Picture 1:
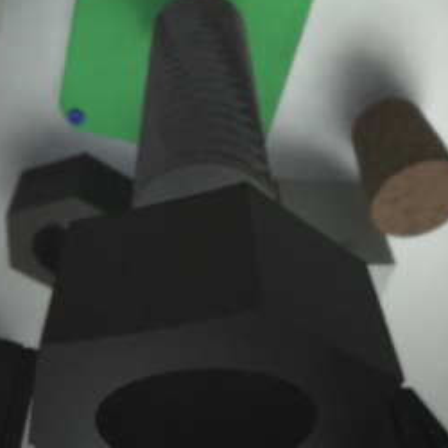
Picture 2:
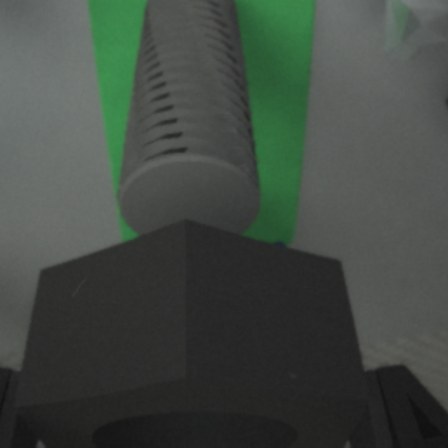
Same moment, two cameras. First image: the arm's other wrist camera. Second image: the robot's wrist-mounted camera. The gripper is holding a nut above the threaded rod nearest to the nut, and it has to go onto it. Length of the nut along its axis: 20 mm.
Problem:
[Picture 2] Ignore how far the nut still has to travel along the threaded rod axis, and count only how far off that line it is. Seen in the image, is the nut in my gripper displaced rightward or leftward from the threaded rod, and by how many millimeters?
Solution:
Rightward, 0.7 mm
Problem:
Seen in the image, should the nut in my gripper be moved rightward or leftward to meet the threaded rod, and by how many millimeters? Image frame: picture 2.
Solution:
Leftward, 0.7 mm
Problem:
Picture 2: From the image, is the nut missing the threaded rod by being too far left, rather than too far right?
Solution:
No
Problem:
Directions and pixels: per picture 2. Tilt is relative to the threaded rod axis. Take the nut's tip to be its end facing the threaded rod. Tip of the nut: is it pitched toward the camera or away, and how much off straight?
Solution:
Toward, 3°
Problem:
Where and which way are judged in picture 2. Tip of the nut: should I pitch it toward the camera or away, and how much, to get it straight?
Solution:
Away, 3°
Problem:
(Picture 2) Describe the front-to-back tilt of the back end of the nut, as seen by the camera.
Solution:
Leaning away from the camera
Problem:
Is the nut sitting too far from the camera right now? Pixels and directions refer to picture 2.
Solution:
Yes
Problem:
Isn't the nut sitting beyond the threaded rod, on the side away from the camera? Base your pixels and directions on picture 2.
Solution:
Yes
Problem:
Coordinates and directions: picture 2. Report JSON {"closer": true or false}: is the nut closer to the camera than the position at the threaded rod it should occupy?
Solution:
{"closer": false}
